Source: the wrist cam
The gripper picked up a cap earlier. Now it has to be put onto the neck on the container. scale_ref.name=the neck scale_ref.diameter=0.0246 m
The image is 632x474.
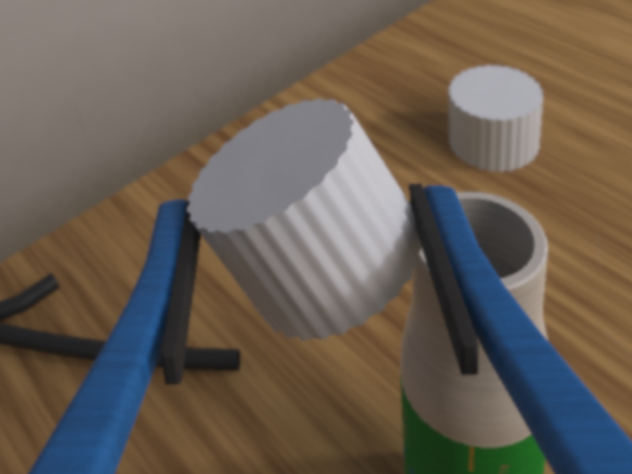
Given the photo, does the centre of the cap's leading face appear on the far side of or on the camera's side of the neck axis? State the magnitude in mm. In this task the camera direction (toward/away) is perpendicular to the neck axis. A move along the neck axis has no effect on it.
16 mm to the camera's side
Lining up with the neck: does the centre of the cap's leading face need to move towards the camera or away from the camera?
away
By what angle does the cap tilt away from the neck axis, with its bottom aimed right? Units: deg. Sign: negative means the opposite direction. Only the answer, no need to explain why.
25.5
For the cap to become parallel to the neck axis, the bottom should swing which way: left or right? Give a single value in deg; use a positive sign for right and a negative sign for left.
-25.5
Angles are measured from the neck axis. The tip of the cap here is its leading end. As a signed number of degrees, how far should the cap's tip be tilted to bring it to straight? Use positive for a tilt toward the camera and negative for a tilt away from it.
-6.3°
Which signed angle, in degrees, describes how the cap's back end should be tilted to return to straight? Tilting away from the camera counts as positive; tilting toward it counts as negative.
-6.3°
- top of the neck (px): x=477, y=236
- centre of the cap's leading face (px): x=338, y=264
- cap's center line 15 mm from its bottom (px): x=295, y=201
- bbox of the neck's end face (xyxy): [413, 192, 544, 287]
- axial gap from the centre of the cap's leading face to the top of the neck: 9 mm
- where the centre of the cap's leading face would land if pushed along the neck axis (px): x=342, y=298
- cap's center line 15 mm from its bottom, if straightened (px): x=332, y=201
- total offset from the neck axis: 29 mm
